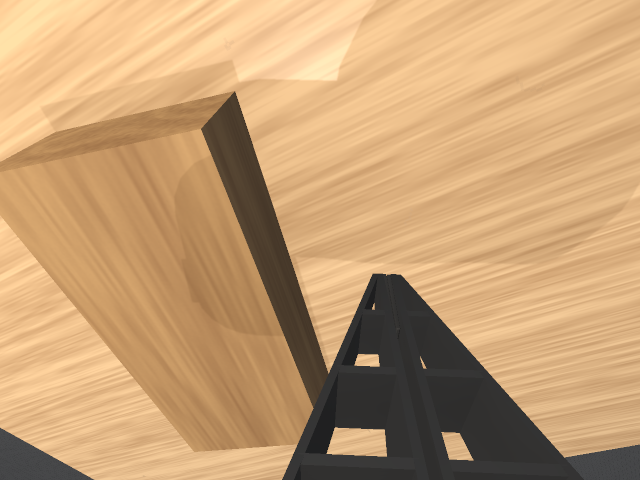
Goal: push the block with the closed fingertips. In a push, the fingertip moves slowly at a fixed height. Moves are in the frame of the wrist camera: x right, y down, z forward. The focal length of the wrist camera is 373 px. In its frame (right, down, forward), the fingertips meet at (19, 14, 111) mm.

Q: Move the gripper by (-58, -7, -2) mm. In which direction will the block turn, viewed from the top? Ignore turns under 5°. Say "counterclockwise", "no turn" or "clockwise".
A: counterclockwise

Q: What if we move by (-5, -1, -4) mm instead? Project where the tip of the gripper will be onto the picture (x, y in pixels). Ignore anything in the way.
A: (371, 285)

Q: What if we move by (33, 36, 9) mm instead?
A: (483, 395)

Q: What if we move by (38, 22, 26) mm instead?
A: (475, 338)
